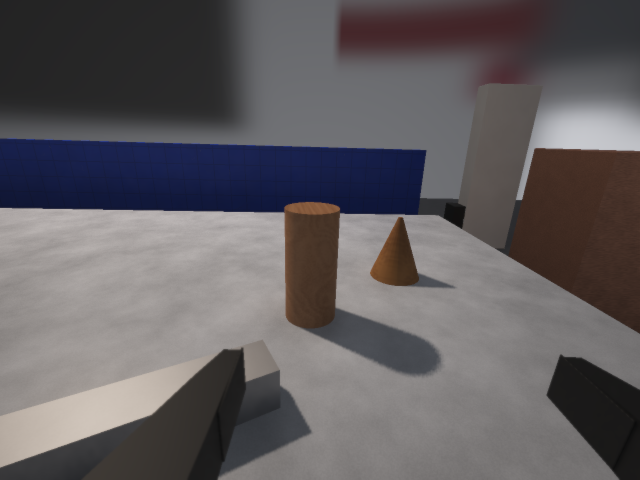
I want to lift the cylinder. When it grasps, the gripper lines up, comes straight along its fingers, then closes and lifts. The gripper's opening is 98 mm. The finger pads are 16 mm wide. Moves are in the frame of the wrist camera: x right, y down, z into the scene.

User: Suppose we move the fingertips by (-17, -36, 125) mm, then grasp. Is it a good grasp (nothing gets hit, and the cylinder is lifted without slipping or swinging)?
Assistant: No.
